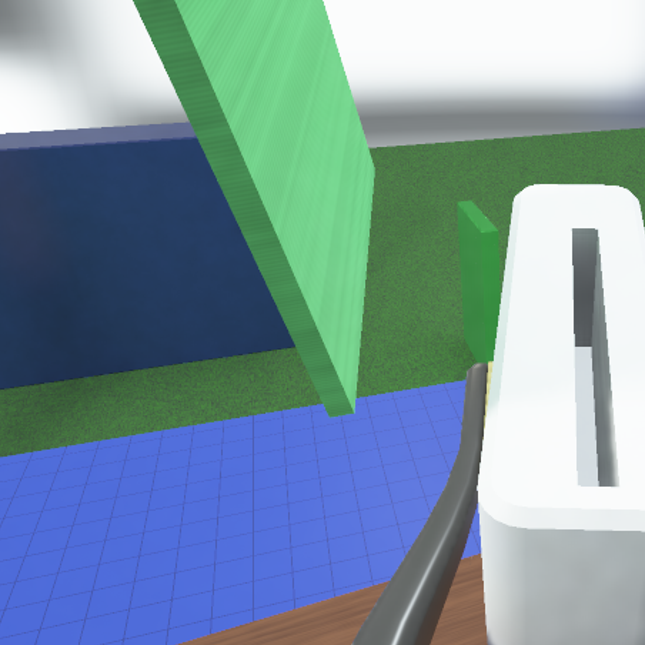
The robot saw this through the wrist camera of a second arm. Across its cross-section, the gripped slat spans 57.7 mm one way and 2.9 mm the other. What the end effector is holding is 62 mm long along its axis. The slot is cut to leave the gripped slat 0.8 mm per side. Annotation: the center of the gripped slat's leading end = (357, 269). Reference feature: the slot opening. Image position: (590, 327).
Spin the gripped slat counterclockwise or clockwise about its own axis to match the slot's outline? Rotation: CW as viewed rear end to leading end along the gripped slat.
clockwise
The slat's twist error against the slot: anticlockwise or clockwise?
The twist error is anticlockwise.
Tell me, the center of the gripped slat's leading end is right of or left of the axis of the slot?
left
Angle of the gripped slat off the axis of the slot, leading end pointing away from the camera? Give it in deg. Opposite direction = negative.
6
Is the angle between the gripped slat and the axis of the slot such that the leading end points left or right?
right
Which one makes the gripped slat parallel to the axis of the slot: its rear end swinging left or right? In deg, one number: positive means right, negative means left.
8
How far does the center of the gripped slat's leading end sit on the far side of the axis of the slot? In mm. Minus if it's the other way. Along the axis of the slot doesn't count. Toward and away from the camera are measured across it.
11.2
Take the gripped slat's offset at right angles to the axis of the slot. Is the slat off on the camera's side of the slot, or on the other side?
the other side
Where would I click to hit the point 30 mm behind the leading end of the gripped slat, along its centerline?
(281, 58)
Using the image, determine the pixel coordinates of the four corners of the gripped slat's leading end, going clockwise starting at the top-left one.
(358, 173), (375, 170), (354, 414), (330, 419)
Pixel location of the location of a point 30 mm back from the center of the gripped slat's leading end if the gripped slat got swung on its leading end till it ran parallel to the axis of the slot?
(321, 47)
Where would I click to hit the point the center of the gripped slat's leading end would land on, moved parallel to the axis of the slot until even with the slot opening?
(361, 295)
